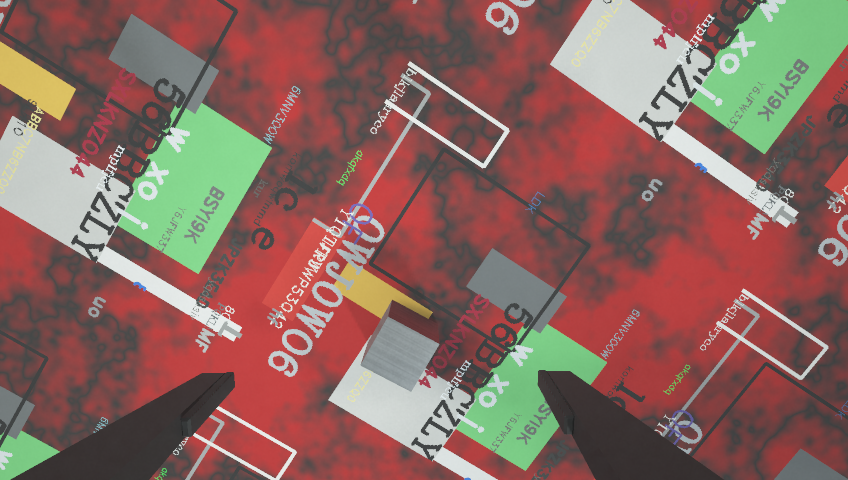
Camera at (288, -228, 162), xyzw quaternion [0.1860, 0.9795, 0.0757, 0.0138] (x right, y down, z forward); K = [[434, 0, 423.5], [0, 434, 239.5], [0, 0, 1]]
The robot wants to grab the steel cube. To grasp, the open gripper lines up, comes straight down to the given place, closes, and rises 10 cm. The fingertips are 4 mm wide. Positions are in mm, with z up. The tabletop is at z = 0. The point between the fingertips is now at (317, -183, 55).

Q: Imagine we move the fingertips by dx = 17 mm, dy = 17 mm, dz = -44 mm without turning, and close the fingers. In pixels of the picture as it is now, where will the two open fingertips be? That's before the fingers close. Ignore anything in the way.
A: (264, 378) and (478, 376)

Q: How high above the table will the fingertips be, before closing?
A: 11 mm

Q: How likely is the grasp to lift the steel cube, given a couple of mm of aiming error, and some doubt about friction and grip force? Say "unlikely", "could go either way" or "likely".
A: unlikely

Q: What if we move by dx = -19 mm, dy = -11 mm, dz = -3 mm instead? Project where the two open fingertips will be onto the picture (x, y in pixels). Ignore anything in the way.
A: (287, 313) and (589, 311)

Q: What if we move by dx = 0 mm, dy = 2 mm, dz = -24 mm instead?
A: (270, 348) and (519, 346)
